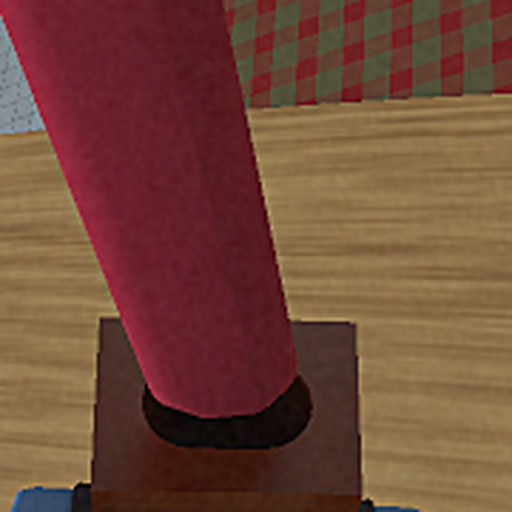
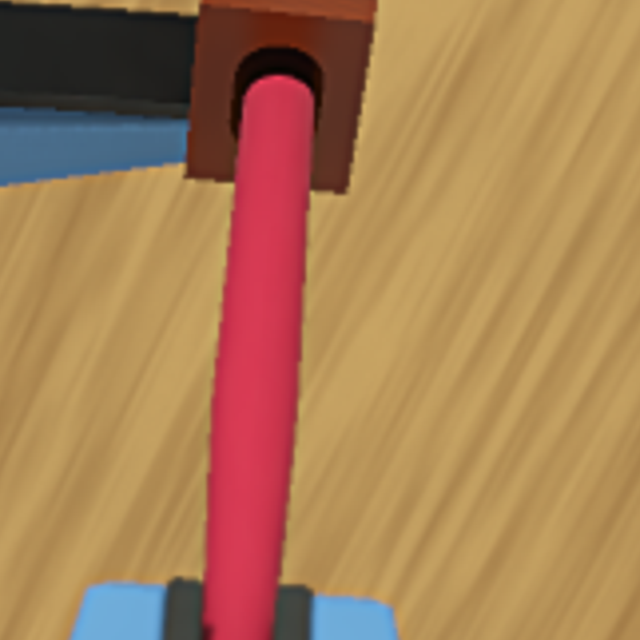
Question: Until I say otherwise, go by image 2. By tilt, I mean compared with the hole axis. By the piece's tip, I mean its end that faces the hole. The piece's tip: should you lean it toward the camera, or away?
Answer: toward
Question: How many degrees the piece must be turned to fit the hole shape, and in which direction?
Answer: 2° clockwise
